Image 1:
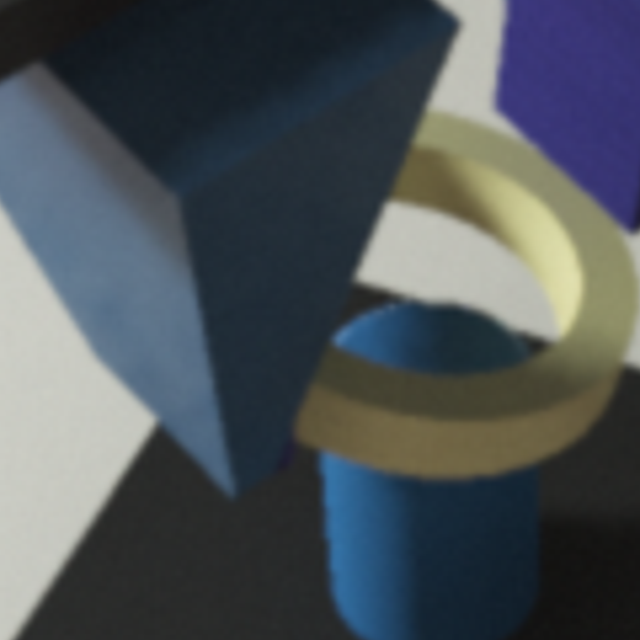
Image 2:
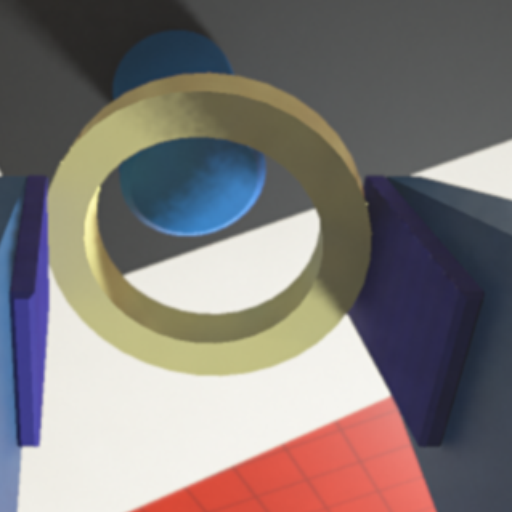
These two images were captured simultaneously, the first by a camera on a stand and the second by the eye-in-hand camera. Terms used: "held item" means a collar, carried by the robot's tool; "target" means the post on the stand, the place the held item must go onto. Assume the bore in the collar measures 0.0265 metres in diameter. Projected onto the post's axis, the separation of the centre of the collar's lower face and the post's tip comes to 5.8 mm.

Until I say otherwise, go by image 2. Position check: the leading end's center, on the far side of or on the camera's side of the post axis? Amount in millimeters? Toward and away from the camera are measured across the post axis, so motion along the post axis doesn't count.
2.0 mm to the far side
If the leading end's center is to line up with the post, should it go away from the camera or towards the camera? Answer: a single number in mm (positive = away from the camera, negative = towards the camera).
-2.0
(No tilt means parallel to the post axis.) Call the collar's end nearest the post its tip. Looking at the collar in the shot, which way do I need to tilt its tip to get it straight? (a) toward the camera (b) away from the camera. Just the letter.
a
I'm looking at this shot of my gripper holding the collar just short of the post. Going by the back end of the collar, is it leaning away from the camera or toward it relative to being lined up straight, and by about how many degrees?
Toward the camera, 10°
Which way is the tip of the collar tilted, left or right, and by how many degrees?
Right, 10 degrees
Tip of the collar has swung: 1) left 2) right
2
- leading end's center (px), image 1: (402, 314)
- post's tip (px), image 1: (426, 370)
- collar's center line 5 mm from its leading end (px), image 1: (415, 269)
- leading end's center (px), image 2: (204, 220)
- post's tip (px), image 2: (193, 181)
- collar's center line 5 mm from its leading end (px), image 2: (200, 240)
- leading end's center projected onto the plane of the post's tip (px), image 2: (198, 194)
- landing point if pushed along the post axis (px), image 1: (404, 363)
